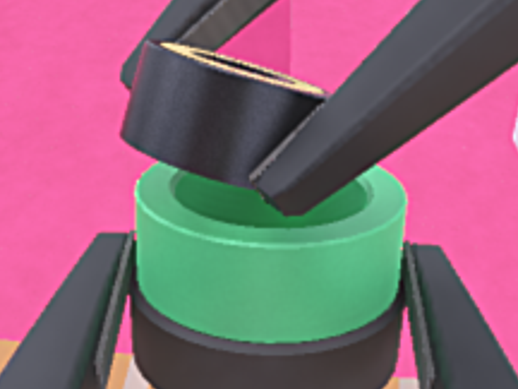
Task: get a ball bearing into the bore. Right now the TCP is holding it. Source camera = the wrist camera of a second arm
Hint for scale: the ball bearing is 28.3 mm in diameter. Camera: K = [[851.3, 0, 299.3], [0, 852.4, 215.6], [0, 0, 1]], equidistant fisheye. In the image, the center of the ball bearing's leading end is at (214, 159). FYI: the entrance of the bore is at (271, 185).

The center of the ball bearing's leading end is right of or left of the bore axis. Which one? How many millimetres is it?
left, 8 mm

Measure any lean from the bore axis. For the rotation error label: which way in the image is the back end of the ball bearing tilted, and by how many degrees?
Right, 15°

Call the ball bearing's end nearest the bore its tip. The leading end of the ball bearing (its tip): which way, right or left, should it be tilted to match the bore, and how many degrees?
Right, 15°

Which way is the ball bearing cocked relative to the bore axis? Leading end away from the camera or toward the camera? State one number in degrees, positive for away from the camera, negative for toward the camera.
-10

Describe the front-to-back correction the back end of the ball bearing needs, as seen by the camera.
Leaning toward the camera

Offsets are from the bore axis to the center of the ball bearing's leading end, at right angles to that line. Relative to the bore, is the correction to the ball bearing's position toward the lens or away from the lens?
Away from the lens
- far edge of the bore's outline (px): (269, 152)
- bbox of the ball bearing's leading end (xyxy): [119, 128, 309, 194]
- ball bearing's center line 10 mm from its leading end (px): (235, 92)
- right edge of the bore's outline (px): (367, 187)
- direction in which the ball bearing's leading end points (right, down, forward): [-0.30, 0.93, 0.21]
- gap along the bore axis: 5 mm
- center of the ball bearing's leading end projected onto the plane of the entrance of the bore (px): (214, 194)
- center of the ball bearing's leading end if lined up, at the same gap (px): (272, 151)
